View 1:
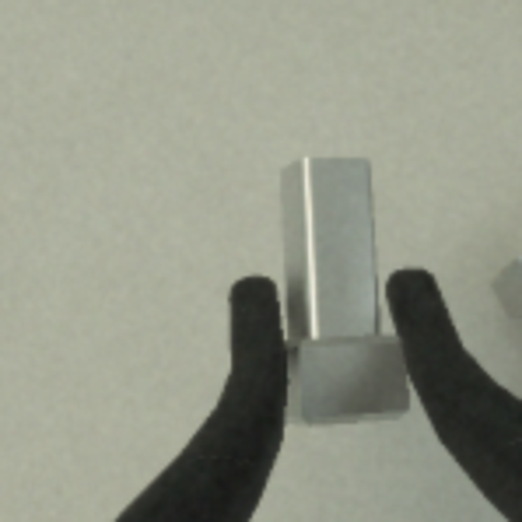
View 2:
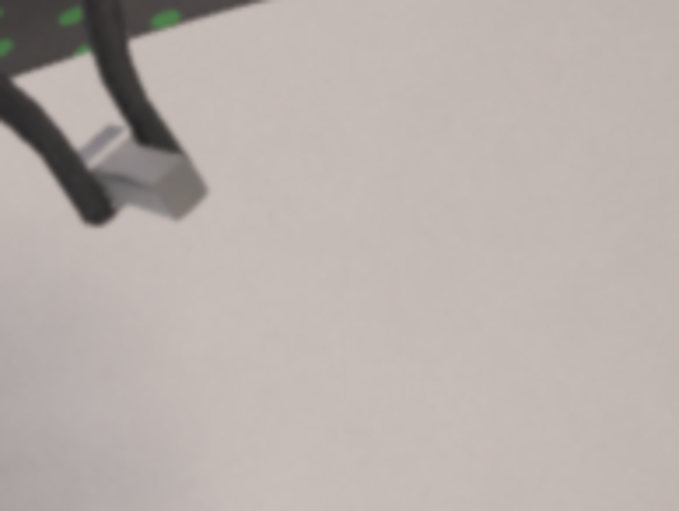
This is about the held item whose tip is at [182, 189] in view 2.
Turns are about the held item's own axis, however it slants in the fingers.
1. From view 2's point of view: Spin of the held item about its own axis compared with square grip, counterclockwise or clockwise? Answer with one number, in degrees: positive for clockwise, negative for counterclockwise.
-15

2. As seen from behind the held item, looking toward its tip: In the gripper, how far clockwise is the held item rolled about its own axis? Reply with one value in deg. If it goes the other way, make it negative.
15

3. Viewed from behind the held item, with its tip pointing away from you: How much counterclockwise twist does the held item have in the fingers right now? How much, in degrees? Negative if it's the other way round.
-15

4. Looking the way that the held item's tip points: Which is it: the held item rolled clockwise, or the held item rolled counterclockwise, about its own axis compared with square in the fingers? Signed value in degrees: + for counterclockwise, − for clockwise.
-15
